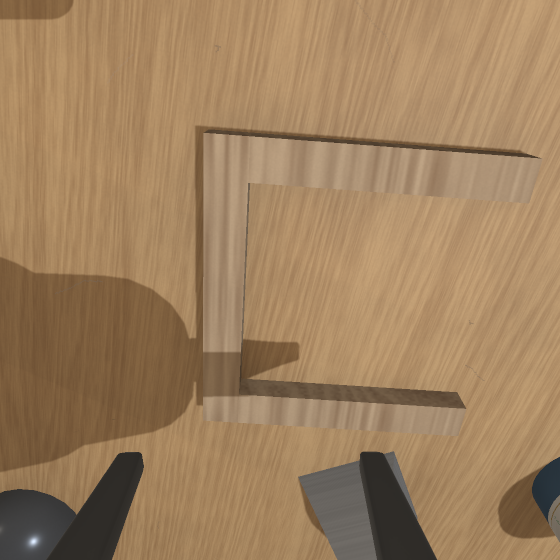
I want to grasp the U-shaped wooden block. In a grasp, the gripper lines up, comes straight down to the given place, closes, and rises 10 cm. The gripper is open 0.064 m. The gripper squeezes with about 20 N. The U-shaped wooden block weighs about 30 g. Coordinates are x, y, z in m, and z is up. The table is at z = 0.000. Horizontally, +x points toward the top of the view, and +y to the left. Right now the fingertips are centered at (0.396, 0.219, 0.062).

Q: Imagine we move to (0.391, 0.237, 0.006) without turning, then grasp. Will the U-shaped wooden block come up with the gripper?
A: Yes

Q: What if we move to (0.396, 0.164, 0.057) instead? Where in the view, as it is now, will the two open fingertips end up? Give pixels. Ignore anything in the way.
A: (327, 450) and (539, 449)

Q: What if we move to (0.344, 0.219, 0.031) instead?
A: (180, 498) and (339, 498)

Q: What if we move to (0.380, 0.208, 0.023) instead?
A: (204, 414) and (369, 413)

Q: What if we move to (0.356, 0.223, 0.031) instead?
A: (167, 475) and (329, 475)

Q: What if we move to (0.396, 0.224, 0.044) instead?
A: (141, 420) and (335, 419)

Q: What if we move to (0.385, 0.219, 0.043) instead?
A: (162, 442) and (348, 441)
